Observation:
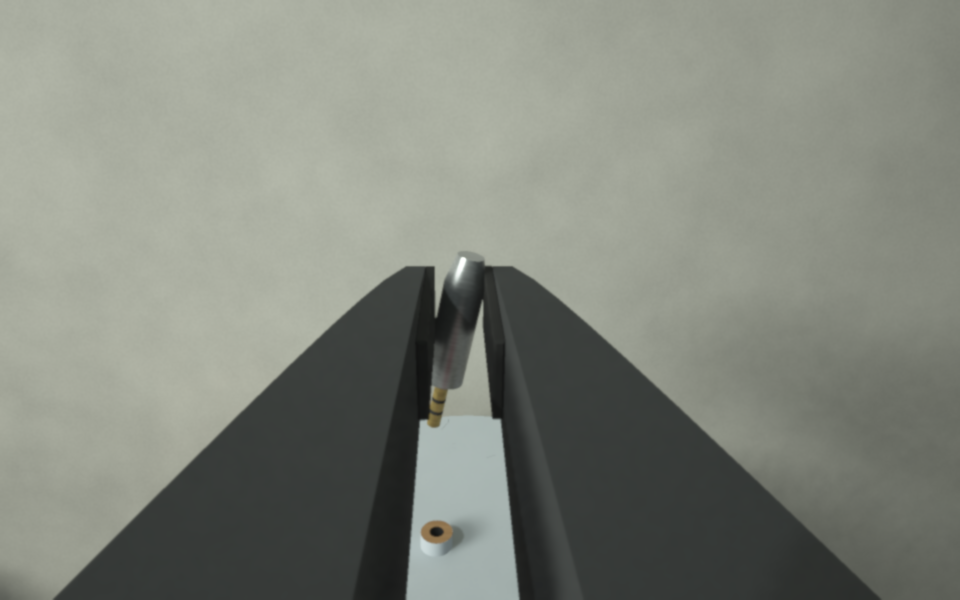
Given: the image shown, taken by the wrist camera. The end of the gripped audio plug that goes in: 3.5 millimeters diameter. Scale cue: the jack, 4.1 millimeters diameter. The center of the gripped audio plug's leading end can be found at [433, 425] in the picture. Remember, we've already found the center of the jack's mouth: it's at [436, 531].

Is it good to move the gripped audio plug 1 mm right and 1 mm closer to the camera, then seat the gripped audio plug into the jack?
Not yet. Swing the gripped audio plug's rear end 10 degrees left, pivoting on its tip. Then make that move, and slide it straight in.

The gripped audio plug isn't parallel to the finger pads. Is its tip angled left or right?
Left

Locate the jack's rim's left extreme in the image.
[429, 531]

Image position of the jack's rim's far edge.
[436, 526]

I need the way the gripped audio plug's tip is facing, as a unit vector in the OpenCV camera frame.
[-0.21, 0.90, 0.37]

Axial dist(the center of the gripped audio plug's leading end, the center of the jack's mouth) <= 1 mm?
No

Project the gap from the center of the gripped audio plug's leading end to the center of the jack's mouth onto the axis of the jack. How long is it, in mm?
34 mm

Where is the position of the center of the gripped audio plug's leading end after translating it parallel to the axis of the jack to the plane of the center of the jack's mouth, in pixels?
[432, 527]

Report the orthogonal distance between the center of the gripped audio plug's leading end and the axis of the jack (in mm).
2

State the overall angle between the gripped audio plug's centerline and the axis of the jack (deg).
10
